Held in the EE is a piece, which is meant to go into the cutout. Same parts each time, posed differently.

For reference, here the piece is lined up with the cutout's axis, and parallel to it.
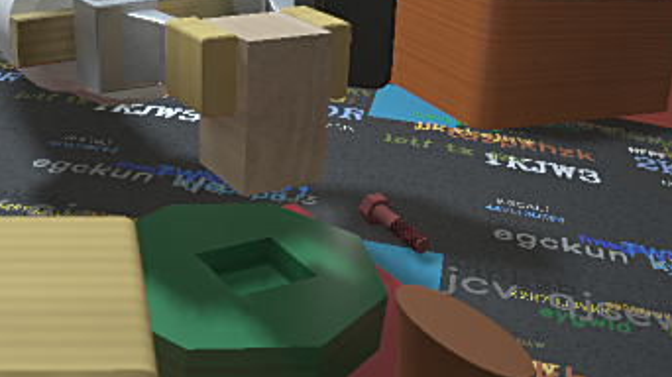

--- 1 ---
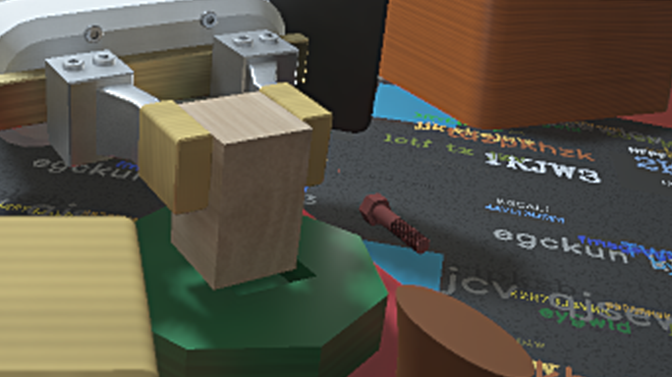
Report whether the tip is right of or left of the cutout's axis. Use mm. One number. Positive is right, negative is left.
-6.0
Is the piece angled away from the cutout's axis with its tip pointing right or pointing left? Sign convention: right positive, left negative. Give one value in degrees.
-2
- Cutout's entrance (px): [255, 264]

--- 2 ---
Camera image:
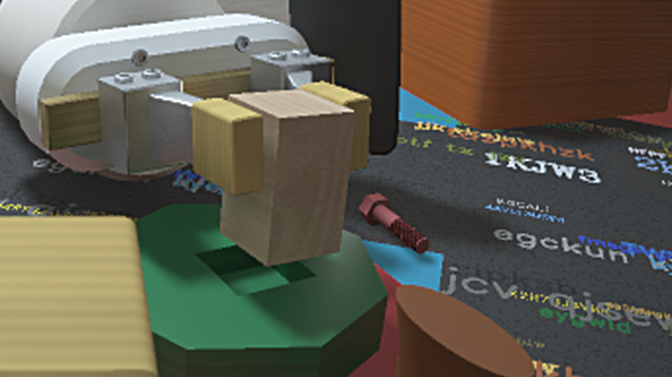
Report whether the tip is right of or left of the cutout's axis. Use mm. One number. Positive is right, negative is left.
5.9
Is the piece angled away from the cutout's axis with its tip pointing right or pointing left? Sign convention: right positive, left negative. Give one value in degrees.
-2
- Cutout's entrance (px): [255, 264]

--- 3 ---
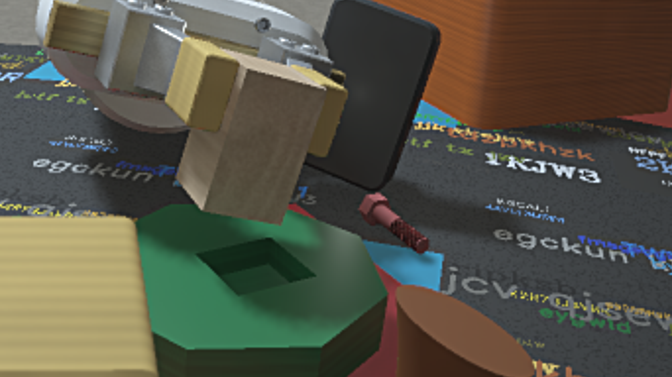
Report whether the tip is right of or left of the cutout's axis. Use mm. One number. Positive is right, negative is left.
-8.2
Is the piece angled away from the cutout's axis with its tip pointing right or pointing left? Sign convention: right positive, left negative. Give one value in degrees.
-16
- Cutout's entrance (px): [255, 264]

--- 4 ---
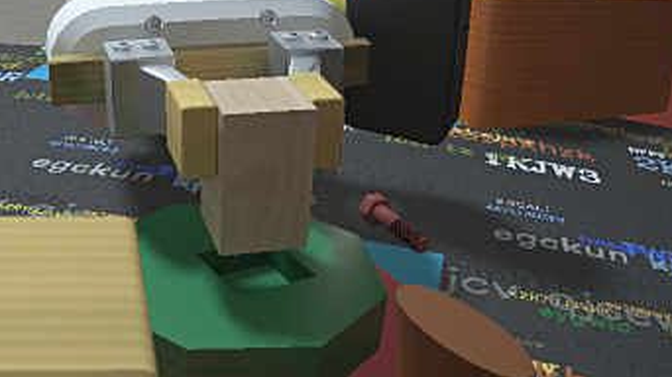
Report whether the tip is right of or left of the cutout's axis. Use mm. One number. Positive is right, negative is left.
-1.3
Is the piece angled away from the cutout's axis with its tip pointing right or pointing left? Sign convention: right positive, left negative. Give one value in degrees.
0
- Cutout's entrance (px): [255, 264]

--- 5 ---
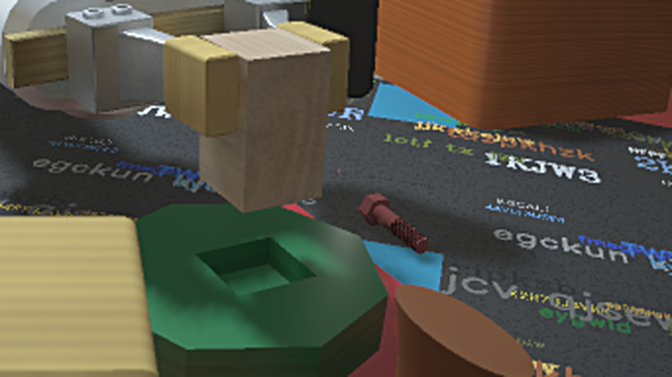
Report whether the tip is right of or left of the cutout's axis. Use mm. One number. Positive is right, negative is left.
0.0
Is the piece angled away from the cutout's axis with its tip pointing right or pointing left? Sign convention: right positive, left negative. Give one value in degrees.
0
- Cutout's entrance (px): [255, 264]
